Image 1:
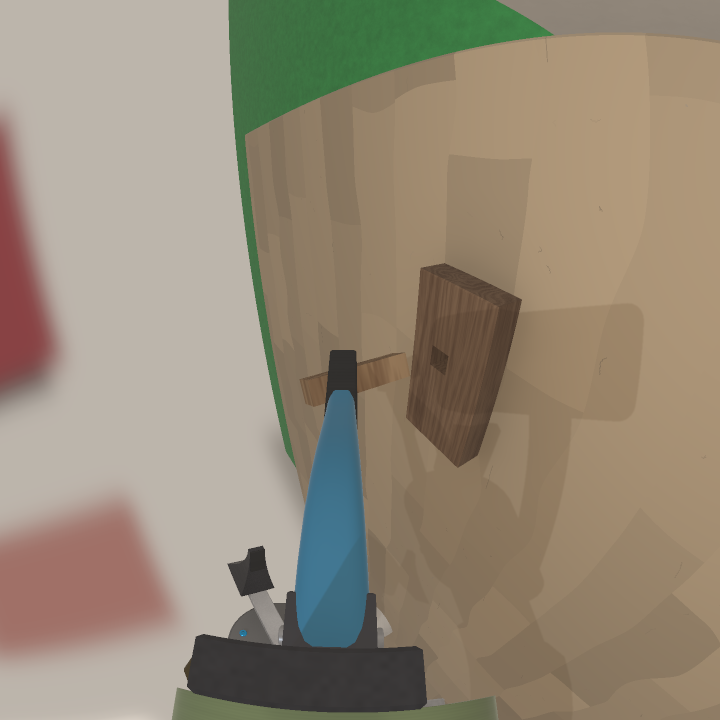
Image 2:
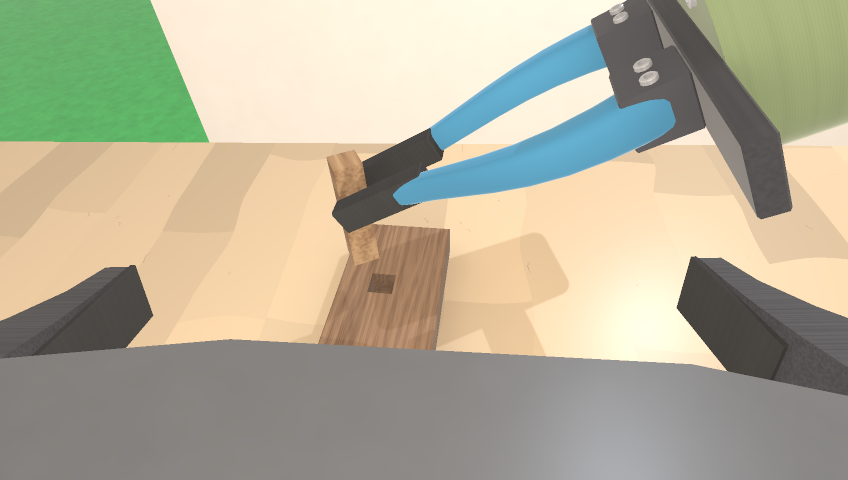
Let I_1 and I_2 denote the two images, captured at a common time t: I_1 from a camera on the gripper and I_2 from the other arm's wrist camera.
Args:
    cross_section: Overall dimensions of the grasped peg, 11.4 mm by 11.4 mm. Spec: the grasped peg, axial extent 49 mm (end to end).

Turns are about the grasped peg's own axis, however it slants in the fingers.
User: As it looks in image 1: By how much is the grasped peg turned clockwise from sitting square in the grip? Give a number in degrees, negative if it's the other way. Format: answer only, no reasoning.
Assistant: -31
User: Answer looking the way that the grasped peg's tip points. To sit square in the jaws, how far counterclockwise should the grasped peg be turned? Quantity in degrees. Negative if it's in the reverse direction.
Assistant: -31
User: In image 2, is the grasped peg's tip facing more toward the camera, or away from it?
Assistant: away
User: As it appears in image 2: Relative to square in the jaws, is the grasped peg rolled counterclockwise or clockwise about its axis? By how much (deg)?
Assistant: counterclockwise, 31 deg
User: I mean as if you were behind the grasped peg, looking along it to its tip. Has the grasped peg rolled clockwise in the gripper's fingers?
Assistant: no
